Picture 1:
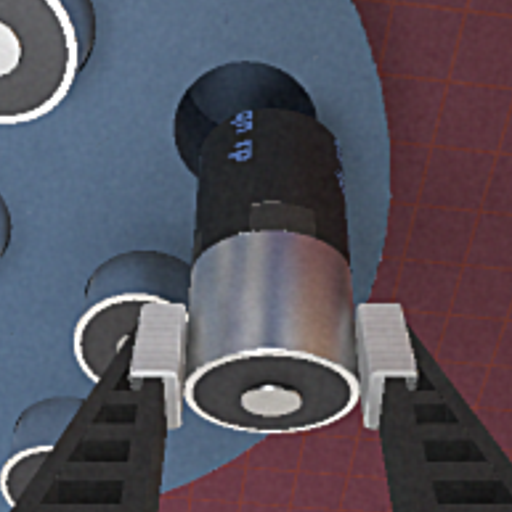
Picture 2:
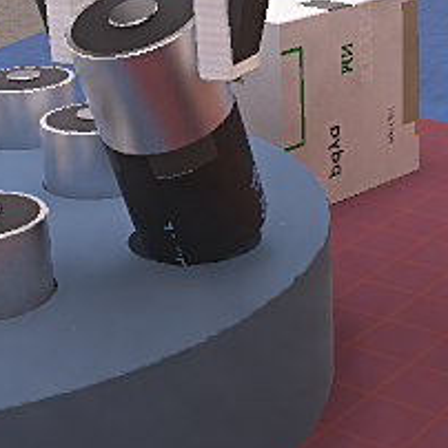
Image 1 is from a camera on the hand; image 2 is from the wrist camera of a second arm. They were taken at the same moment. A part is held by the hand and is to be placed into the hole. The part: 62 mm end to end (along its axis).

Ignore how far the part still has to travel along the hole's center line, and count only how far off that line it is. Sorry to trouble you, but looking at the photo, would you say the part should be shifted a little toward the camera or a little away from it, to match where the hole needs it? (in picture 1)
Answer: toward
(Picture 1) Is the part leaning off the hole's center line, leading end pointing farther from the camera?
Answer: no
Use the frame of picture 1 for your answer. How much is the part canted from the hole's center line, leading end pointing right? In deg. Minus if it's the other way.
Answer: 1
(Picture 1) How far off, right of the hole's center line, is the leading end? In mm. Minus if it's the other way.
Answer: 6
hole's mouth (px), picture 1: [246, 131]
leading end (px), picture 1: [270, 160]
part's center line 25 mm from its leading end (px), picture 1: [270, 245]
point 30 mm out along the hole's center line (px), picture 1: [245, 189]
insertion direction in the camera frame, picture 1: [0.00, -0.53, 0.85]
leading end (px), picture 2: [203, 221]
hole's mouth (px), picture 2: [194, 238]
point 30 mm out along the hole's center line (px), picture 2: [188, 126]
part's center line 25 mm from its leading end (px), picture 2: [176, 142]
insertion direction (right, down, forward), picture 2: [0.05, 0.96, 0.26]
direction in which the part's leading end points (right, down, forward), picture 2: [0.25, 0.81, 0.53]
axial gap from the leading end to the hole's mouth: 7 mm
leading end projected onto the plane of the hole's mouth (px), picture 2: [204, 247]
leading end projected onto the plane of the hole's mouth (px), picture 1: [269, 148]
